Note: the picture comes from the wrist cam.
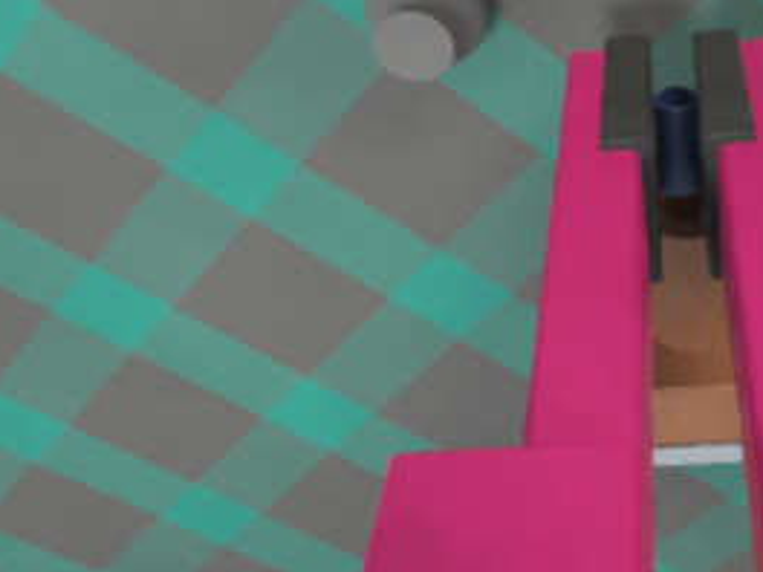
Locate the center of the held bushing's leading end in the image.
[680, 183]

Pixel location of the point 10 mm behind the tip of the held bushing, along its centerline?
[677, 133]

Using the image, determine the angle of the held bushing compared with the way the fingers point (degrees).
90°

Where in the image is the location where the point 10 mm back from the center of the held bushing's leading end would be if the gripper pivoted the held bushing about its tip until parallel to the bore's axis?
[677, 133]

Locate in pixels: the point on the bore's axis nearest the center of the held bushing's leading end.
[686, 173]

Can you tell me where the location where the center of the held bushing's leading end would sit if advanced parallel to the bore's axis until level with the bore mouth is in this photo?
[682, 213]

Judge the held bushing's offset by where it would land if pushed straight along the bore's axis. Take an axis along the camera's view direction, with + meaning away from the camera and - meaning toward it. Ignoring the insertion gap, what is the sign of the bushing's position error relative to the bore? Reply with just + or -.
-

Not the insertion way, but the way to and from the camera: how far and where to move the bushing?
3 mm farther from the camera

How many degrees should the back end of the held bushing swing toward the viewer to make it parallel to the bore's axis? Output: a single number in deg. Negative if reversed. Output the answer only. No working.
0

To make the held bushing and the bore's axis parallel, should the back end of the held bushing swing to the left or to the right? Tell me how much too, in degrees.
0°

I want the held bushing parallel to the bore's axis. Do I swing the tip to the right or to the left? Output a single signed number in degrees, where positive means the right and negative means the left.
0

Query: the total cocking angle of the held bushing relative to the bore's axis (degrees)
0°
